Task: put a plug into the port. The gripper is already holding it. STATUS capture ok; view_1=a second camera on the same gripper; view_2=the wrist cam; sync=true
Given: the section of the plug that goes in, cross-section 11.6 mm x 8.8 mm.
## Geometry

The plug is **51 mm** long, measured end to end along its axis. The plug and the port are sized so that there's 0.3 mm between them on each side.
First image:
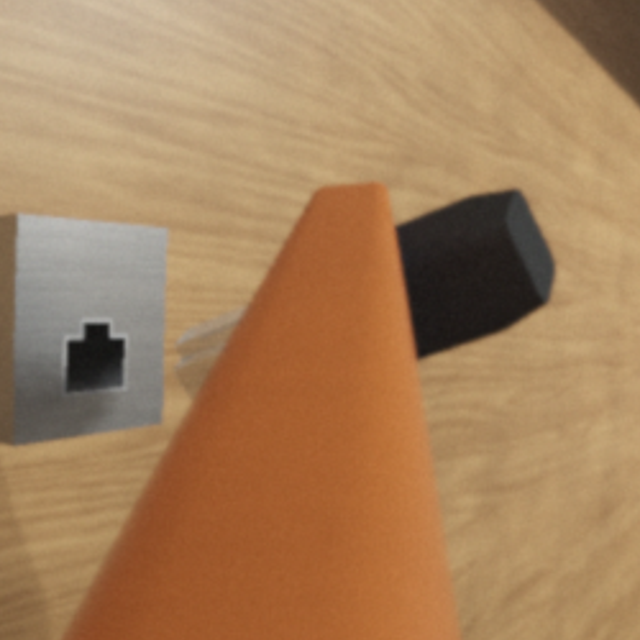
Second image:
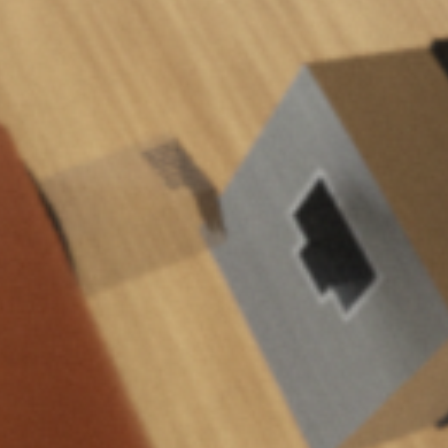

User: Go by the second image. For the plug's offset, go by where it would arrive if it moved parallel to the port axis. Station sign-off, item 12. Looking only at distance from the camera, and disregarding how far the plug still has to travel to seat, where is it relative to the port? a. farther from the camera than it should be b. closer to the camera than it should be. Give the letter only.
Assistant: a

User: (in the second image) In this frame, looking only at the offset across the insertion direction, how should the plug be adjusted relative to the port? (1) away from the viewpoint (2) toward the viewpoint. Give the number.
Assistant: 2

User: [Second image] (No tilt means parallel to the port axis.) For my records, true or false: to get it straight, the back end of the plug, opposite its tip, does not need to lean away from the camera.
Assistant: True

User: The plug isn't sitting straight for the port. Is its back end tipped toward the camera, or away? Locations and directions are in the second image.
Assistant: Away

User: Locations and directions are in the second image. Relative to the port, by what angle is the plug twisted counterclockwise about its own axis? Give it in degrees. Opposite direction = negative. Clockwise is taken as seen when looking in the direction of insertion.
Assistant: +28

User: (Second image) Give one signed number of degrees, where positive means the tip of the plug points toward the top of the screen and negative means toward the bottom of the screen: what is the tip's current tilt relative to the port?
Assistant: 9

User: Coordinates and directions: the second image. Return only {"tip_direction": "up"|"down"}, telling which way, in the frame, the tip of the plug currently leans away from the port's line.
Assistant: {"tip_direction": "up"}
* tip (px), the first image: (200, 369)
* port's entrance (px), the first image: (96, 364)
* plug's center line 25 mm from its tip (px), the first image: (349, 313)
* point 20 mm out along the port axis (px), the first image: (210, 374)
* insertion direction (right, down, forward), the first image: [-0.90, -0.04, 0.44]
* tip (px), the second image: (199, 184)
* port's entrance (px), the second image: (333, 244)
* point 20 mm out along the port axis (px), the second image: (163, 284)
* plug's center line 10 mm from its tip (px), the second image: (104, 221)
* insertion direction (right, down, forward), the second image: [0.91, -0.20, 0.36]
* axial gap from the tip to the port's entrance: 11.5 mm
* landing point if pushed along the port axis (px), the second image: (293, 166)
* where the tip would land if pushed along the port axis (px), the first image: (138, 364)
